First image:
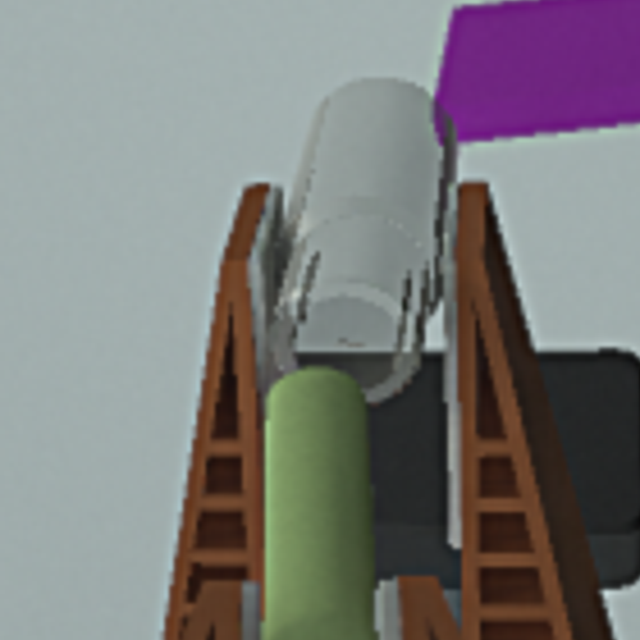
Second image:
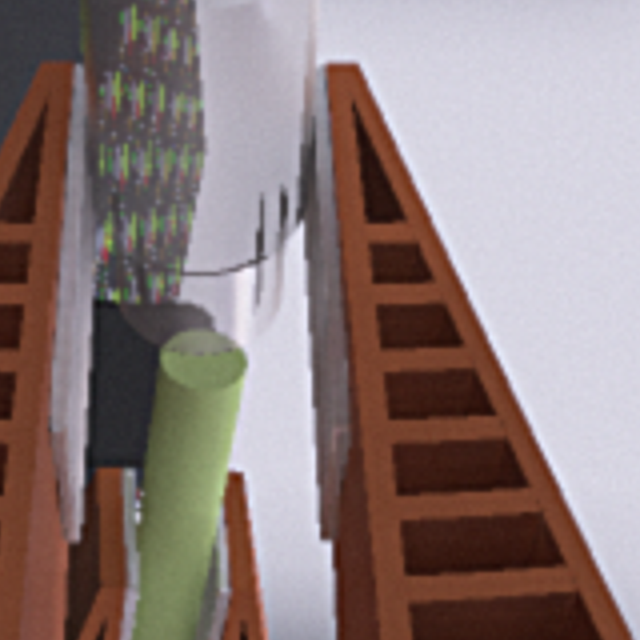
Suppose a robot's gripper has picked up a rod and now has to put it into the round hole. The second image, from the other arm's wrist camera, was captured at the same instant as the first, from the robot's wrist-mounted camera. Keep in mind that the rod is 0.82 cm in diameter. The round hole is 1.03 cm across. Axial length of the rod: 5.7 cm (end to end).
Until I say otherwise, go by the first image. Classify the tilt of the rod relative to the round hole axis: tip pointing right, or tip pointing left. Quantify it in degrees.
8° left

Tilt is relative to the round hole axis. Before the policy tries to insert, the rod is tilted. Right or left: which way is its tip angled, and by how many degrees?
Left, 8 degrees

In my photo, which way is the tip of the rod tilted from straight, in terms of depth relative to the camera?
Toward the camera

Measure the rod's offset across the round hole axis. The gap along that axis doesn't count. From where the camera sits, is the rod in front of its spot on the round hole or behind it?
in front

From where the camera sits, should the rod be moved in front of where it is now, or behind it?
behind

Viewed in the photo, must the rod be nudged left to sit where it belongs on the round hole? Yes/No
No

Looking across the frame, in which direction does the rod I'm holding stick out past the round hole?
To the left.
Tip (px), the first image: (316, 405)
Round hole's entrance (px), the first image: (346, 345)
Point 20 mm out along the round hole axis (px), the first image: (324, 466)
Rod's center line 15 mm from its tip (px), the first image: (319, 536)
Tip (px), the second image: (204, 359)
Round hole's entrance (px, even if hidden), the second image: (199, 291)
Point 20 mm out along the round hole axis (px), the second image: (199, 411)
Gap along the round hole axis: 19 mm
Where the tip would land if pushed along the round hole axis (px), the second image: (204, 242)
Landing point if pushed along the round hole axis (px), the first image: (339, 293)
